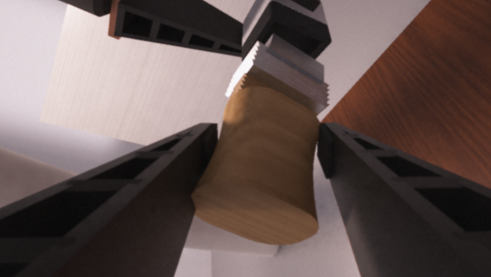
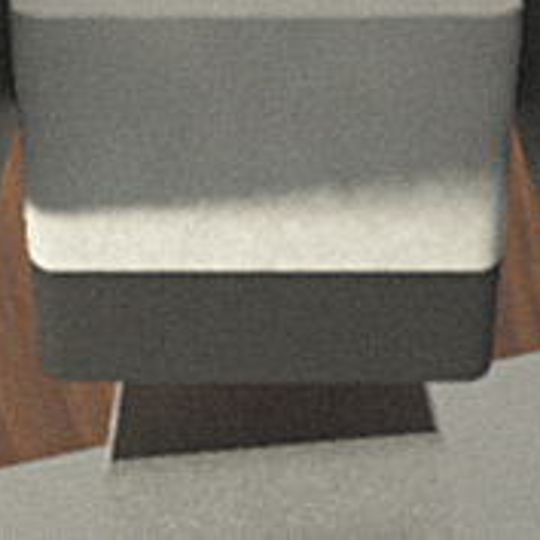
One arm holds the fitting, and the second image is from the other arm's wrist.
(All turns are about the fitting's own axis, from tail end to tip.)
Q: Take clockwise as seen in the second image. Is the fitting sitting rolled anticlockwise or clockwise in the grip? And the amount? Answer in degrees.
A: Anticlockwise, 31°

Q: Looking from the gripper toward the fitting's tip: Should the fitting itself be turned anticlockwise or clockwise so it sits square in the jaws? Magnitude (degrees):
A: Anticlockwise, 31°
